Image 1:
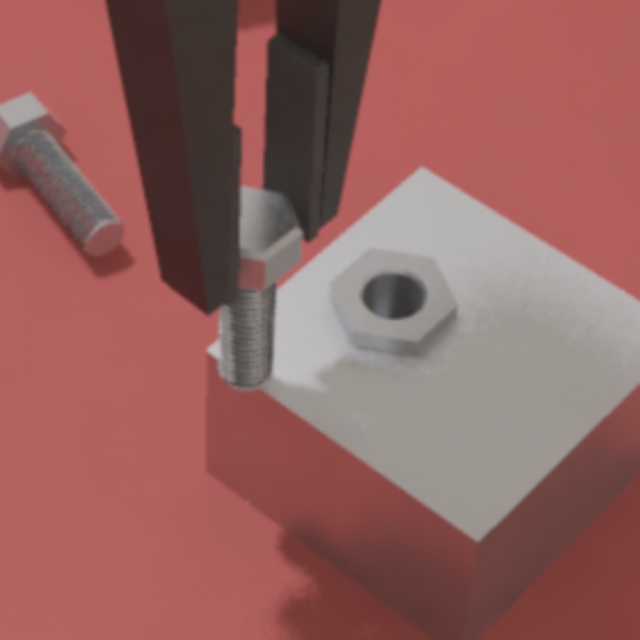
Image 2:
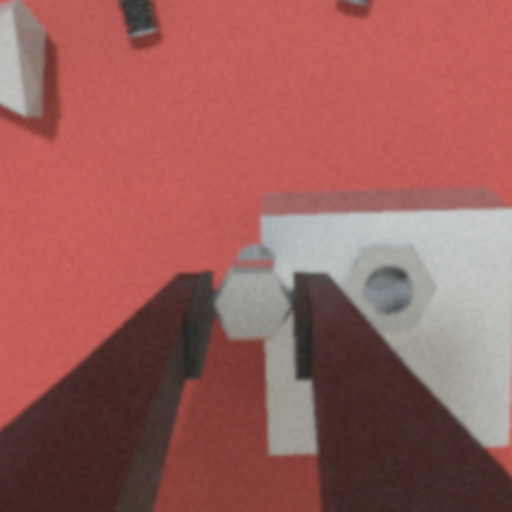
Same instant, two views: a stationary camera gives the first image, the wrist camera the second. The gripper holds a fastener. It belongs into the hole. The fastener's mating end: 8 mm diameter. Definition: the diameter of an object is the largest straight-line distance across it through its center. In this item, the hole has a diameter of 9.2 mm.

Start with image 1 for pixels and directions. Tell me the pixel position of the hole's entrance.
[393, 293]
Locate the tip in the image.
[245, 371]
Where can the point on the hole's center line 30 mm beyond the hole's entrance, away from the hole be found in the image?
[407, 152]
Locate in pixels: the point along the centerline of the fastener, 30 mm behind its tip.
[249, 231]
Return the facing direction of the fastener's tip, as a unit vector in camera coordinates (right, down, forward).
[0.03, 0.66, 0.75]
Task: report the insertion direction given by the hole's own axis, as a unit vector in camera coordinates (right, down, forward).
[0.03, 0.66, 0.75]
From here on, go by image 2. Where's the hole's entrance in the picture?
[389, 290]
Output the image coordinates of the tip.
[256, 263]
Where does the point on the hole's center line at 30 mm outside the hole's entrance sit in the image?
[406, 332]
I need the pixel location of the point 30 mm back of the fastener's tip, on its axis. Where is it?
[252, 301]
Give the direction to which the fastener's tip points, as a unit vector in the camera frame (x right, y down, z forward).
[0.05, -0.24, 0.97]
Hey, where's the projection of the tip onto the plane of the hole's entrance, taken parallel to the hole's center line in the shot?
[256, 262]
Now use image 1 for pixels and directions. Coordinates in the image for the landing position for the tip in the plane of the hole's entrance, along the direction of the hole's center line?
[245, 371]
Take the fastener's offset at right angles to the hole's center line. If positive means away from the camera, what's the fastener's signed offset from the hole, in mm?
-17 mm
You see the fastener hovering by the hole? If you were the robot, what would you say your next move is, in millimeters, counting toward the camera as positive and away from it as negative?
-17 mm
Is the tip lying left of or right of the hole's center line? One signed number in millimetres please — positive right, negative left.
-21
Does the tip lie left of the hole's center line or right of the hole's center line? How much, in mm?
left, 21 mm
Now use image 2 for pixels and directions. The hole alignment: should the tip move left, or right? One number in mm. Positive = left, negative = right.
-26
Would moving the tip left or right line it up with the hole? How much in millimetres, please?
right, 26 mm
